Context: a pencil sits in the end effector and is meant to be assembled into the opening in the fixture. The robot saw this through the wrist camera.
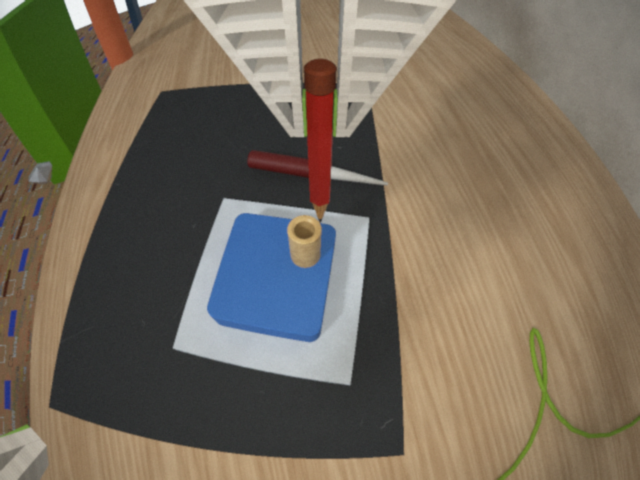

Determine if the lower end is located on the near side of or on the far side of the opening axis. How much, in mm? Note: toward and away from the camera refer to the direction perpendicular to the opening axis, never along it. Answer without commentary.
Far side, 1 mm

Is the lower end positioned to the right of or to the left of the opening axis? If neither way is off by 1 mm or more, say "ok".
Right

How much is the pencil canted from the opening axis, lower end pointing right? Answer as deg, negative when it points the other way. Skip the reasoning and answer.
1

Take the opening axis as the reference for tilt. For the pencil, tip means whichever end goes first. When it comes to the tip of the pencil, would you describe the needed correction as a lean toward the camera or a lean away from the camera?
Toward
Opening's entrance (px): [304, 228]
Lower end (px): [320, 221]
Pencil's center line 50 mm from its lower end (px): [320, 157]
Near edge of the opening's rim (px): [304, 237]
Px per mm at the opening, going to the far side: 1.6
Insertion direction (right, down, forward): [-0.02, 0.51, 0.86]
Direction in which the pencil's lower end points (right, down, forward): [0.00, 0.47, 0.88]
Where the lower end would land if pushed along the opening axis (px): [320, 227]
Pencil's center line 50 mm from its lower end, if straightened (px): [322, 154]
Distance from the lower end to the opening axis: 9 mm
